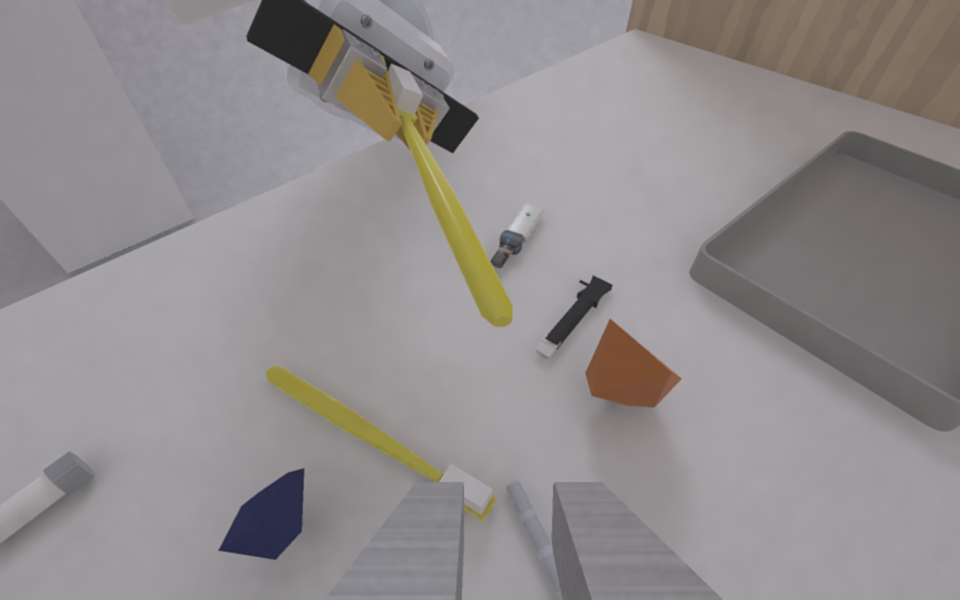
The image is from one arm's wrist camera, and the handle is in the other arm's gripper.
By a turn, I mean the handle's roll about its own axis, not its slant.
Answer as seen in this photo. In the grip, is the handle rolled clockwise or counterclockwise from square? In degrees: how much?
10° counterclockwise

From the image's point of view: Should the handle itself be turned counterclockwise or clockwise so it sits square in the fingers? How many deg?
10° clockwise

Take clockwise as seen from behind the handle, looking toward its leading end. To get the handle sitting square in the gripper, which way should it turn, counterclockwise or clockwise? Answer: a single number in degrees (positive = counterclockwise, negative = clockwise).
+10
